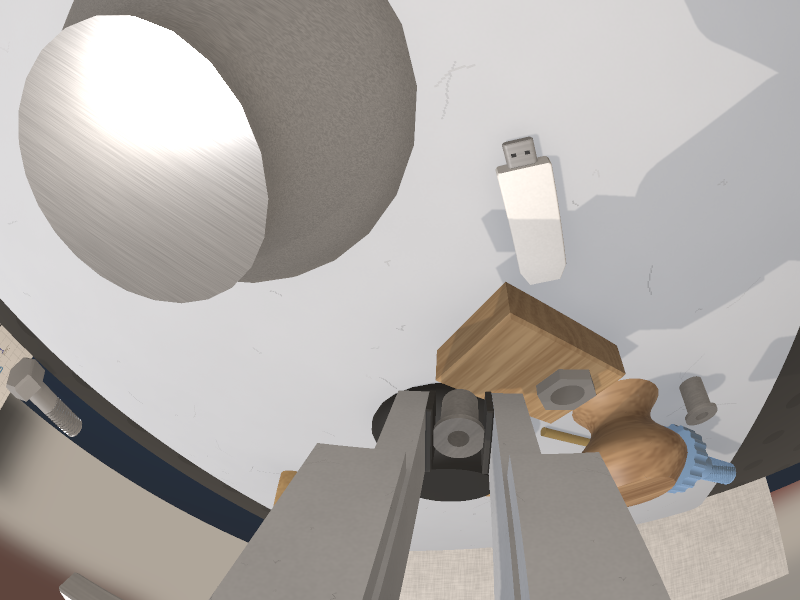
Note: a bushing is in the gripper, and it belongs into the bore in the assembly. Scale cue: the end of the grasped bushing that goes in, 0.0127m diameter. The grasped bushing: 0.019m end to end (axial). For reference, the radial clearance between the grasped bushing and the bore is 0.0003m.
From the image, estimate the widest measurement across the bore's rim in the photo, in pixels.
35 px

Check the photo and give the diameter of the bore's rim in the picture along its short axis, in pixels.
18 px

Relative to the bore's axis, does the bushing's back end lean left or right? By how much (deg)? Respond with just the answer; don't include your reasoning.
right, 2°

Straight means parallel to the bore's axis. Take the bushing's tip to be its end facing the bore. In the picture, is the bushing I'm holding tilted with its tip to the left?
Yes

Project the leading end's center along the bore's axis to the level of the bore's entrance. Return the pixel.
x=460, y=393

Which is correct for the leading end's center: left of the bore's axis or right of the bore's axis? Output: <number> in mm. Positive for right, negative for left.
-39

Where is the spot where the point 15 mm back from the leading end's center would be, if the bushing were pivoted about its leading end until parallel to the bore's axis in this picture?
x=459, y=441

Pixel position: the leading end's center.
x=460, y=403

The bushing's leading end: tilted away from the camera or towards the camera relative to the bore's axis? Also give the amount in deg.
away, 21°

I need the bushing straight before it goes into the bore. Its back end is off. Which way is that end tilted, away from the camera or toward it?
Toward the camera.

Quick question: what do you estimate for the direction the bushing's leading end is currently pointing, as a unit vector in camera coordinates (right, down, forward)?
[0.15, -0.37, 0.92]

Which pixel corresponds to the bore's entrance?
x=567, y=395

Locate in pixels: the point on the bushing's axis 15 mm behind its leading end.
x=458, y=430

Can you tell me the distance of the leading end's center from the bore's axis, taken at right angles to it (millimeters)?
41 mm
